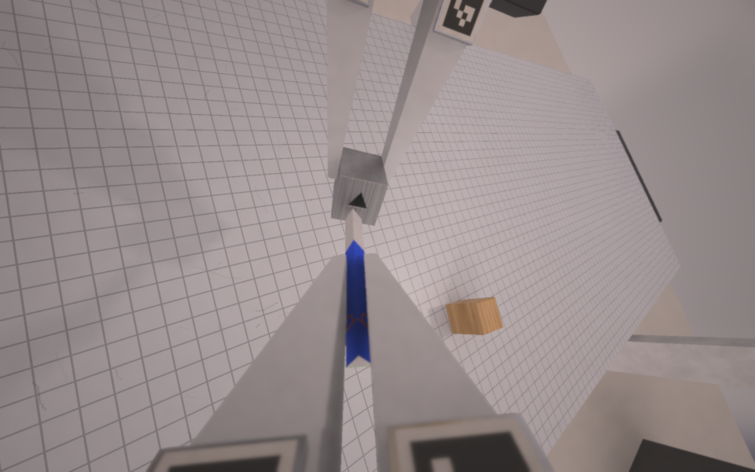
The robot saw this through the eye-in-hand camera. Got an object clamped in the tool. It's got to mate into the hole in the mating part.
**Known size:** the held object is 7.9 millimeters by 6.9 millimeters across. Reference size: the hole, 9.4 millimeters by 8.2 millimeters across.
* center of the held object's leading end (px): (353, 216)
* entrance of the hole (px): (358, 202)
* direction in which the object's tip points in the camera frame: [-0.09, -0.64, 0.76]
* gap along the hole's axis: 5.2 mm
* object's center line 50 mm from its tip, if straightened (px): (355, 302)
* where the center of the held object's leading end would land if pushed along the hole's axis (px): (352, 209)
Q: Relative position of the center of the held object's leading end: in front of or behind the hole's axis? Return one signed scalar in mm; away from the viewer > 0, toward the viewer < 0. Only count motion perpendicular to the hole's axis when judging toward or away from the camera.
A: 4.1
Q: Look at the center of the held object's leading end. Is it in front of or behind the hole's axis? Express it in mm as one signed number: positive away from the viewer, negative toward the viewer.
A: 4.1
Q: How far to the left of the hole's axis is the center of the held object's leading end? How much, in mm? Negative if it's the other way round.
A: 2.9
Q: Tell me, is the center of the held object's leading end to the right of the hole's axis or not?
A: no
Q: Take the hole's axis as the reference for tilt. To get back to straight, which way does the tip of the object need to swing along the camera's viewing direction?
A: Away from the camera
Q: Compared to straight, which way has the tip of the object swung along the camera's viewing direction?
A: Toward the camera
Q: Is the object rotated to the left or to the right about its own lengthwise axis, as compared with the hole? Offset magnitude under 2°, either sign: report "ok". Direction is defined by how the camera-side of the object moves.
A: left
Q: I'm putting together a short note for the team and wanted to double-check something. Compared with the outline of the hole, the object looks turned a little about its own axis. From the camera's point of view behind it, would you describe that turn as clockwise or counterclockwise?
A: Counterclockwise
